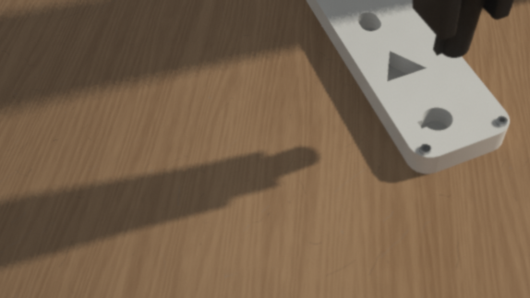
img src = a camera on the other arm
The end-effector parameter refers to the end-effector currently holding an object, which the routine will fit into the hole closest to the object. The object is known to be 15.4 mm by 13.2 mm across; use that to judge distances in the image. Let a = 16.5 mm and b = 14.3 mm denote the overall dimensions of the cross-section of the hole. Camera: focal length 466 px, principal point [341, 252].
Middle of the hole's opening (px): [437, 118]
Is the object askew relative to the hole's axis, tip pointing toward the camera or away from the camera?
Away
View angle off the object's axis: 40.9 degrees
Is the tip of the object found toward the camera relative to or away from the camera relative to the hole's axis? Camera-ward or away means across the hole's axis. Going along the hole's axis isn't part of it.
Away
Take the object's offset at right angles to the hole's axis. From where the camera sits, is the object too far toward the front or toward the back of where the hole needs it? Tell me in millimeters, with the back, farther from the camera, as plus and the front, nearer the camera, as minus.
+8.2 mm
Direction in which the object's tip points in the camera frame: [0.04, 0.28, 0.96]
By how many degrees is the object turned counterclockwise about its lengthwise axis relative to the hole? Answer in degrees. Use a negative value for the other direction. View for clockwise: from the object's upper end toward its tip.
+2.3
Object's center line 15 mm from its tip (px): [461, 17]
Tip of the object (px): [453, 45]
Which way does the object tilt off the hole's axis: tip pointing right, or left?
Left
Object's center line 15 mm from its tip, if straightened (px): [459, 11]
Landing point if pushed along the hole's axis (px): [441, 106]
